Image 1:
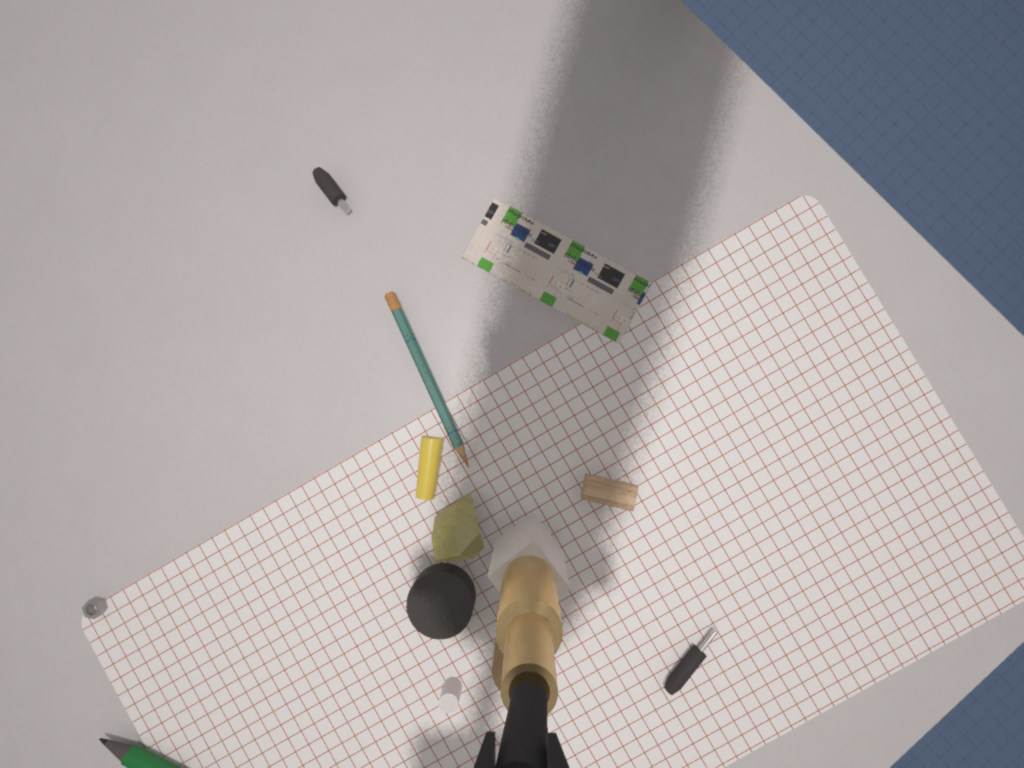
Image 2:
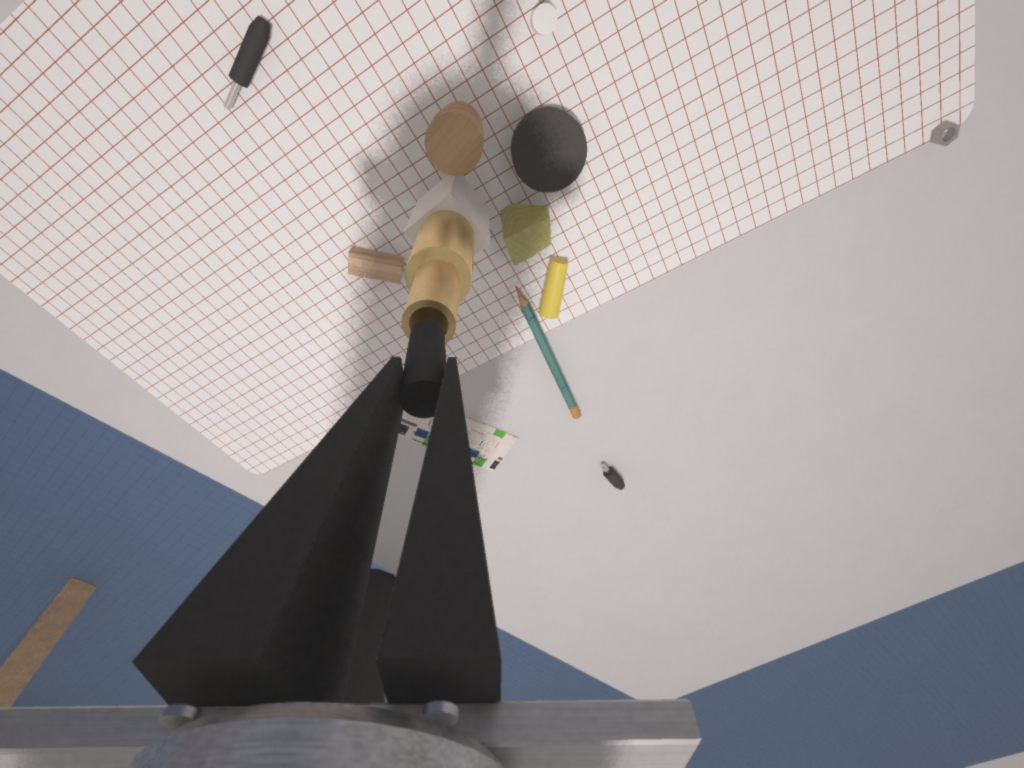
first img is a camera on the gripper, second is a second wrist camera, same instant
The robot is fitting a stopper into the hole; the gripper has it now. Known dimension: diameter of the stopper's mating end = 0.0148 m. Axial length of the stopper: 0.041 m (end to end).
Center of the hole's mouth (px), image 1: [529, 692]
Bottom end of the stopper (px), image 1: [529, 700]
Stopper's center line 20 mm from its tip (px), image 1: [525, 738]
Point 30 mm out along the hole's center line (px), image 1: [529, 750]
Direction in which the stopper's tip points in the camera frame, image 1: [0.10, 0.04, 0.99]
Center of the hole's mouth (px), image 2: [428, 324]
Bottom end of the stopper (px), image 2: [427, 335]
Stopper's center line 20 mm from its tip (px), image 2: [425, 363]
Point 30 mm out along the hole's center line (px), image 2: [420, 365]
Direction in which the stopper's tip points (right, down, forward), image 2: [-0.11, -0.59, 0.80]
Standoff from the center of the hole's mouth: 0.66 cm
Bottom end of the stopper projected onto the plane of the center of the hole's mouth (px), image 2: [429, 327]
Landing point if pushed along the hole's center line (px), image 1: [529, 689]
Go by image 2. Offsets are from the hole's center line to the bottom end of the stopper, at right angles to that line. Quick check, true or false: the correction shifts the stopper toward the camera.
True
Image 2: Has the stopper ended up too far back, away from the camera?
Yes
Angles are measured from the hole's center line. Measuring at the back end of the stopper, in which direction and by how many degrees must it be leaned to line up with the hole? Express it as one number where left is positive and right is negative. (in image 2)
+4°
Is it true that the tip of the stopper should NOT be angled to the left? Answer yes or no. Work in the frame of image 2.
yes
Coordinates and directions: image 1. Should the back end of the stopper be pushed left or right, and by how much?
Right, 4°
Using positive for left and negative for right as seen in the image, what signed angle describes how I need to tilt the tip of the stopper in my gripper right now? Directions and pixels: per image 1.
4°
